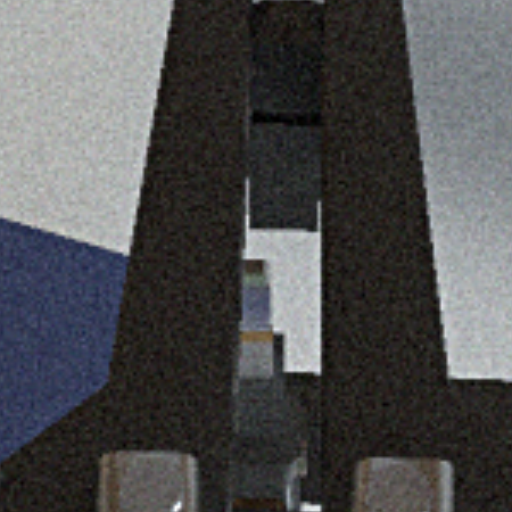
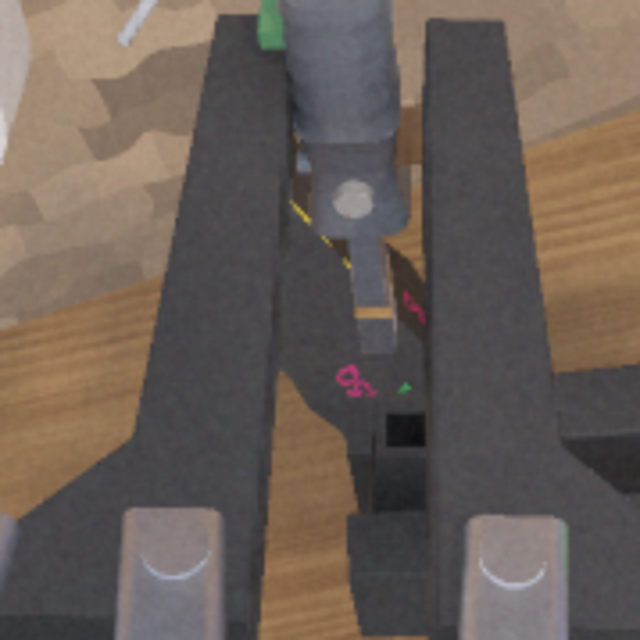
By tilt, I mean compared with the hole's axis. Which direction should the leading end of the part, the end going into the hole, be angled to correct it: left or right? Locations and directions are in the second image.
left
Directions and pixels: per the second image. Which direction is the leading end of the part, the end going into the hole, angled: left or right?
right
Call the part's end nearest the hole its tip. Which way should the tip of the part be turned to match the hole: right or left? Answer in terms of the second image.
Left
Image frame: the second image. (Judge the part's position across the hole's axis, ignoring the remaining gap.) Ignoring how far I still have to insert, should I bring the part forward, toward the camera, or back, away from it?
I should bring it forward.
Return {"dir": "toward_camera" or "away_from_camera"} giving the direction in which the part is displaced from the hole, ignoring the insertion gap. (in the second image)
{"dir": "away_from_camera"}
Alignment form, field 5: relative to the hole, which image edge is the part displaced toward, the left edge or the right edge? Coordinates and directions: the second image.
Left edge
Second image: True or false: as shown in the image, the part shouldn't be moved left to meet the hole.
True
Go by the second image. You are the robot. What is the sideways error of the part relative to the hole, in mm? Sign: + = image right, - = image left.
-3.2 mm
